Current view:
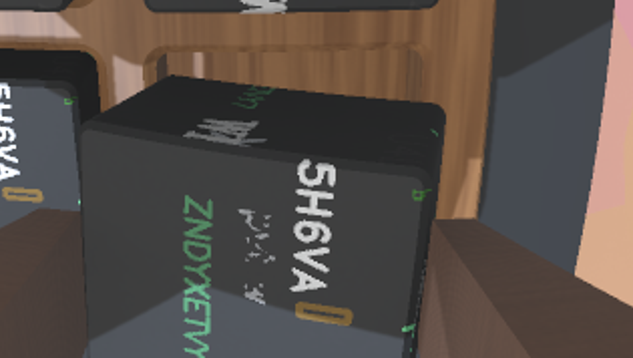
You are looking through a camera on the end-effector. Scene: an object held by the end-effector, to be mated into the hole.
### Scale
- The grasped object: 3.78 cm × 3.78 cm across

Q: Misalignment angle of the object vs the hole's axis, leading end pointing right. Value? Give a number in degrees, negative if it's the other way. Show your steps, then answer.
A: Leading end at (292, 221)
20 mm back along its center line: (246, 292)
If it were straight, that would be at (298, 312)
The difference has a component of 50.4 px left
At about 9.05 px/mm, that's 50.4 / 9.05 = 5.6 mm
Its tail end leans asin(5.6 / 20) = 16° that way, so its leading end points right
Answer: 16
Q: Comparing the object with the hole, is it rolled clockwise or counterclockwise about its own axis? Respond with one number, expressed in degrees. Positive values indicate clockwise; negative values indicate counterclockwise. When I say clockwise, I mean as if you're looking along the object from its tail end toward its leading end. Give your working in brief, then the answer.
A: Across its leading end, its midline runs from (167, 199) to (427, 237)
Matched to the hole, that would run from (167, 203) to (427, 233)
So it's rolled about 2° clockwise
Answer: 2
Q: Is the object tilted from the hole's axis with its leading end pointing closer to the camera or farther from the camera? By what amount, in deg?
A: farther, 8°
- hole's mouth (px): (290, 175)
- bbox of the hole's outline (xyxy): [153, 51, 425, 277]
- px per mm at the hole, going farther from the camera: 5.8
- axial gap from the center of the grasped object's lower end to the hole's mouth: 12.7 mm
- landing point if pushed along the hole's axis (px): (289, 176)
